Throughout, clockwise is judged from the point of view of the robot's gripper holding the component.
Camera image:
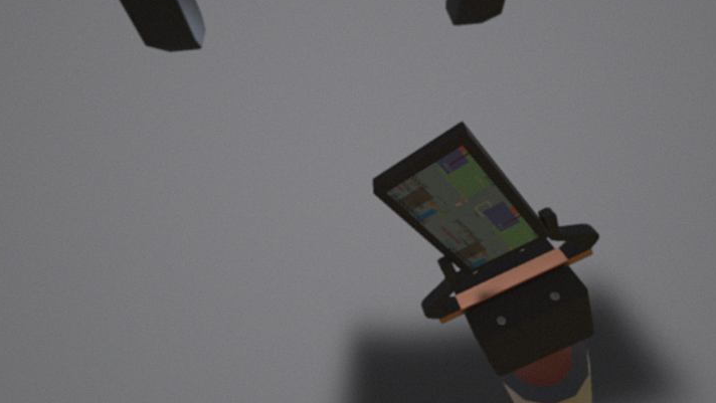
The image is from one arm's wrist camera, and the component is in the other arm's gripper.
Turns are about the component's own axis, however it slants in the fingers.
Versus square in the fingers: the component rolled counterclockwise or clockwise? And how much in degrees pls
Counterclockwise, 11°
